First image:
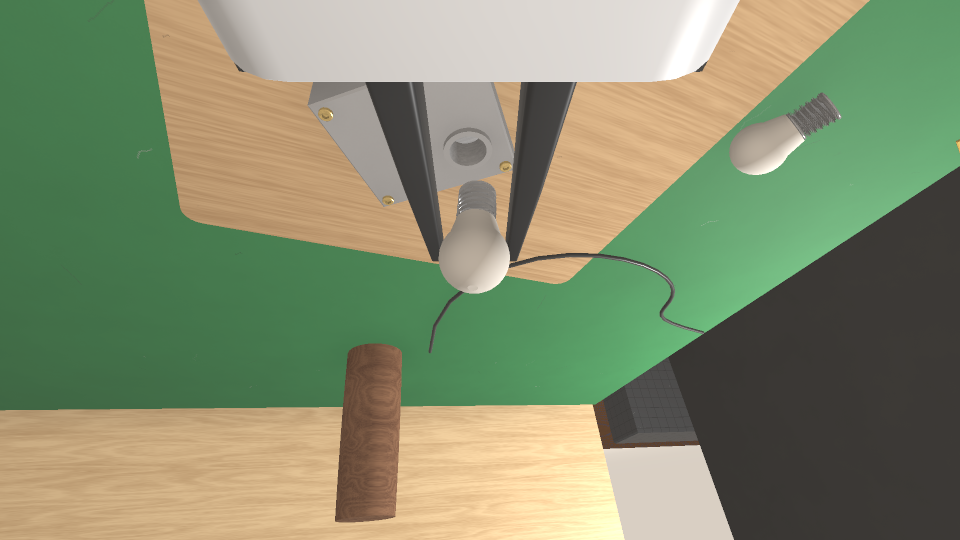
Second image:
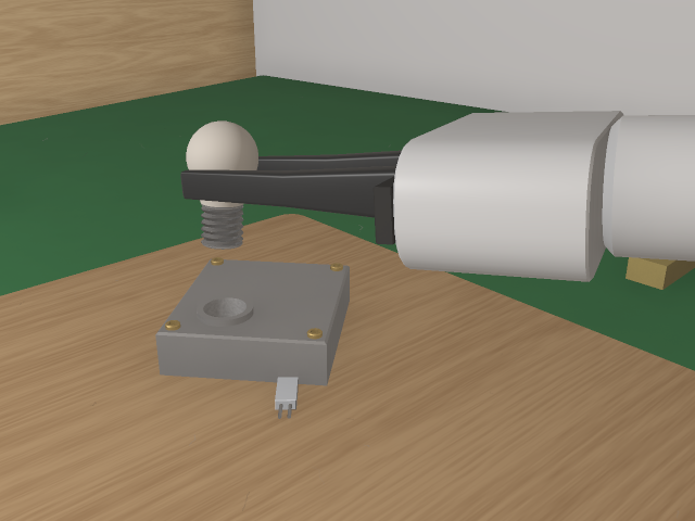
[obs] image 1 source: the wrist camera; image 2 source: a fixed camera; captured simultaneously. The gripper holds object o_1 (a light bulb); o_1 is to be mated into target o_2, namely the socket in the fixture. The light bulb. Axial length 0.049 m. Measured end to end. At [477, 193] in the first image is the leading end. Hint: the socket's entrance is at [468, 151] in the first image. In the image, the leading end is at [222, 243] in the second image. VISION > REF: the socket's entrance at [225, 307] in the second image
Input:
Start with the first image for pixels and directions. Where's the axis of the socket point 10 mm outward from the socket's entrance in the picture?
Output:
[469, 165]

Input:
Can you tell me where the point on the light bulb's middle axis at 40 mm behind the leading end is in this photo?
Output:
[473, 268]

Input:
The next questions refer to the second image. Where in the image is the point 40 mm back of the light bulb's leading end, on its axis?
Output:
[222, 144]

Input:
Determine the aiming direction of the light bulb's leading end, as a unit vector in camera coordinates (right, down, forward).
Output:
[-0.05, 0.95, 0.29]

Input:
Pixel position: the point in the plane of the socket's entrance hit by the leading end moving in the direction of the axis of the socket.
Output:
[226, 310]

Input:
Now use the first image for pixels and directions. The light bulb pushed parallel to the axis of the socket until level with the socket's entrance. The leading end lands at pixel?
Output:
[472, 147]

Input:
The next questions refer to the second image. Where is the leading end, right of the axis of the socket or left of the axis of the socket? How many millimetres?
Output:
right, 0.7 mm

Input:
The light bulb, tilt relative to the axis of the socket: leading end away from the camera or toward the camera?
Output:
toward

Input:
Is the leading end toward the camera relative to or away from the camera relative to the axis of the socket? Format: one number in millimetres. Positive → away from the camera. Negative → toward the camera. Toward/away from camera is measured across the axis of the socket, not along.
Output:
-2.9

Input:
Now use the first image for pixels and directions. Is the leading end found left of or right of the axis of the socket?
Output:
right
